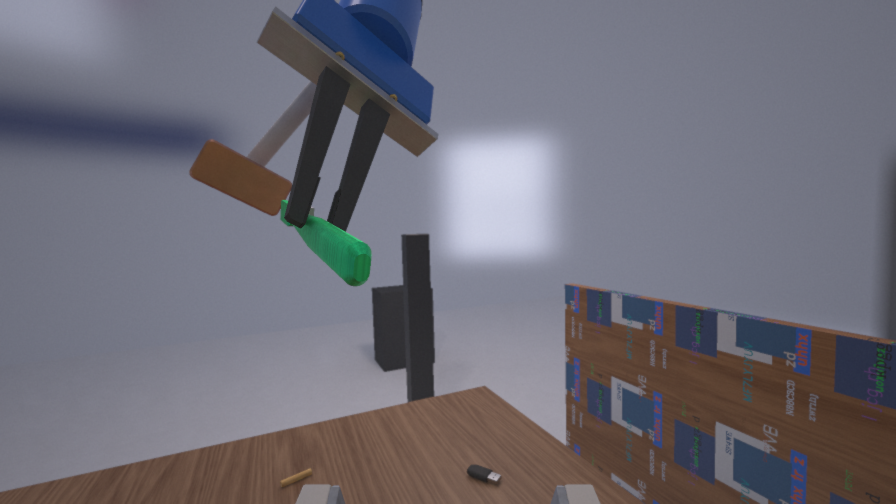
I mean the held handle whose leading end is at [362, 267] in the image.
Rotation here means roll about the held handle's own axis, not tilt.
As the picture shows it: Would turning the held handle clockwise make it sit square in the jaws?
Yes
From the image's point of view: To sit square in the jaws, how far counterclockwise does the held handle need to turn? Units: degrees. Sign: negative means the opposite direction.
-24
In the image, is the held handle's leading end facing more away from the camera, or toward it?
Toward
